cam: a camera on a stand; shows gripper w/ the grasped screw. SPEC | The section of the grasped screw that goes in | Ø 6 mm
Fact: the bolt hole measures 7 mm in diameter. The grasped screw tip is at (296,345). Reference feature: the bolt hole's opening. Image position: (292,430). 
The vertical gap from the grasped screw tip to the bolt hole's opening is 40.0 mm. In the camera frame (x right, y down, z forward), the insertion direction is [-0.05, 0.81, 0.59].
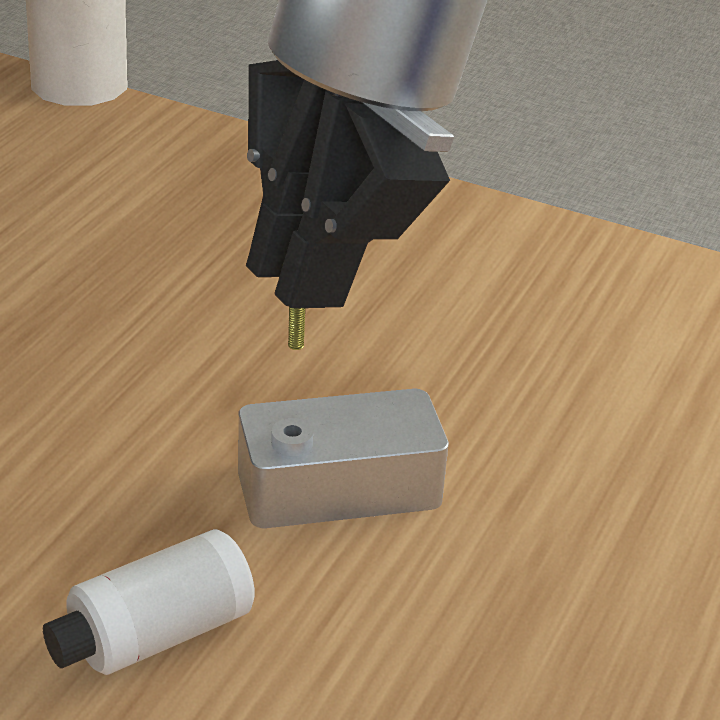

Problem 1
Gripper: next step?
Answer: It's lined up and straight, so guide it straight in.
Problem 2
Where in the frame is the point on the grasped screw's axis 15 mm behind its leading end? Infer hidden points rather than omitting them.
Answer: (297,312)
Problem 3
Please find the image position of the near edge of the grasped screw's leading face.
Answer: (295,350)
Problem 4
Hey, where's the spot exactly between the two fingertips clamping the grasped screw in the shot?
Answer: (294,285)
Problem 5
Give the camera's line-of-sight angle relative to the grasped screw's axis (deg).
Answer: 54.2 degrees
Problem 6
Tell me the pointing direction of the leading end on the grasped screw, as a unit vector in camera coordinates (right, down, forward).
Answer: [-0.05, 0.81, 0.59]
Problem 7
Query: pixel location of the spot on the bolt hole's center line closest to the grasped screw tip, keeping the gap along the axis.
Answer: (295,345)
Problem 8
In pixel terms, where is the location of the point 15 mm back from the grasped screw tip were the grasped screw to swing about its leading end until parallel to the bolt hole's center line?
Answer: (297,312)
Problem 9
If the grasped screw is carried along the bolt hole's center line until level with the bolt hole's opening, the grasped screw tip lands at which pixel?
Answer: (293,431)
